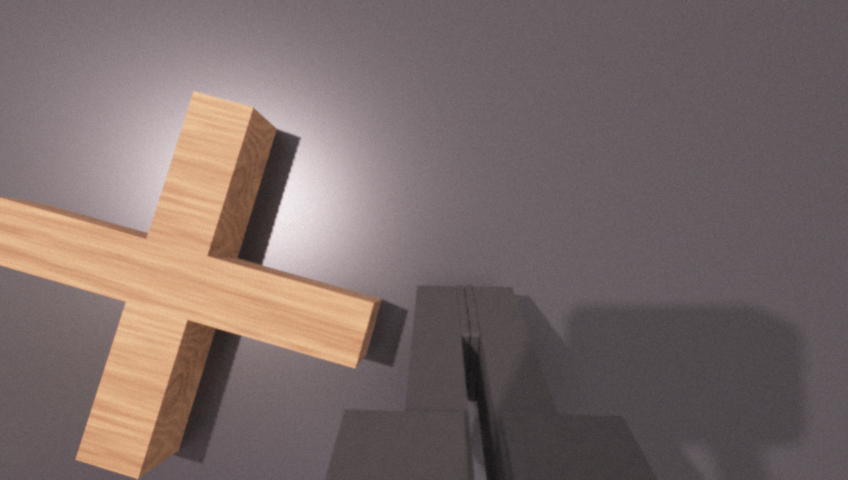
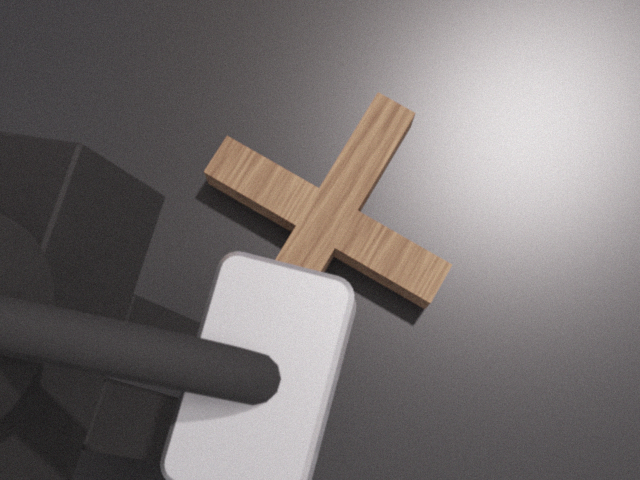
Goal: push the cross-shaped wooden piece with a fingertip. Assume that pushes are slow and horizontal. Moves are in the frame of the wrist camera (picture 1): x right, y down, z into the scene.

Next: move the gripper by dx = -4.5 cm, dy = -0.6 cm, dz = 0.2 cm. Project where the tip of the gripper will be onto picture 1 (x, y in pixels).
(318, 294)

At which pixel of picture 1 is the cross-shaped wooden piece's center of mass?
(185, 278)

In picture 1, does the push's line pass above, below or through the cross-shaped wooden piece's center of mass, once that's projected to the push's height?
Through it

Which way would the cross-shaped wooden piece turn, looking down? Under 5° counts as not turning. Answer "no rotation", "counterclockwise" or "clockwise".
no rotation

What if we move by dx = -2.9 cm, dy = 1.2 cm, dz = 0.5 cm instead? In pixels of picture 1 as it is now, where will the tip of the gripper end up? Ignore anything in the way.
(371, 349)
